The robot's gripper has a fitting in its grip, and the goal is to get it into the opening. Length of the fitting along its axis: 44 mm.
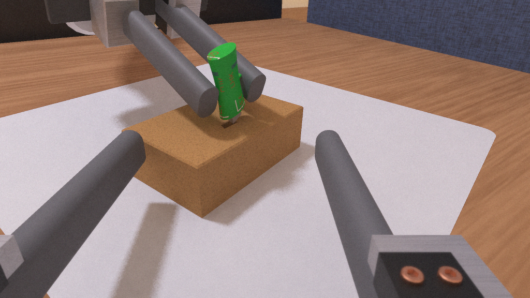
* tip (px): [234, 118]
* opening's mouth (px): [228, 123]
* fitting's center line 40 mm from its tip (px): [223, 57]
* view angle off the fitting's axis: 57 deg
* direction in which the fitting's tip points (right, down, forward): [0.09, 0.77, 0.63]
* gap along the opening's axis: 1.6 mm
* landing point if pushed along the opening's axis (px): [234, 120]
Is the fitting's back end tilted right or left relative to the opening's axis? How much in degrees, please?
left, 8 deg
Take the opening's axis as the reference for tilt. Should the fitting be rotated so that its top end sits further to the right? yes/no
yes
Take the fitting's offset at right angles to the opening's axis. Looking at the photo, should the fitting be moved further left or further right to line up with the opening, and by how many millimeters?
Further left, 3.8 mm
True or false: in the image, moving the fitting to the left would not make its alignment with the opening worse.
True
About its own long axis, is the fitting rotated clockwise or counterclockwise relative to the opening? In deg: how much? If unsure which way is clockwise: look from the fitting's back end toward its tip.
counterclockwise, 12 deg
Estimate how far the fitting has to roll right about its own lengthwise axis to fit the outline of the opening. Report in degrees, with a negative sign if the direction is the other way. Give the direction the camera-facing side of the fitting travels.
-12
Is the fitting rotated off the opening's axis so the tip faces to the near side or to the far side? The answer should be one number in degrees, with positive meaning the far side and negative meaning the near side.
8
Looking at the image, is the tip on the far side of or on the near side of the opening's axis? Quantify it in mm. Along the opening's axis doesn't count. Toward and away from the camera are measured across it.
far side, 4.1 mm
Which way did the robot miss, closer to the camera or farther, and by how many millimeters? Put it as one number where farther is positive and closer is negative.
+4.1 mm
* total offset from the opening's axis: 5.6 mm
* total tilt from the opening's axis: 11 deg
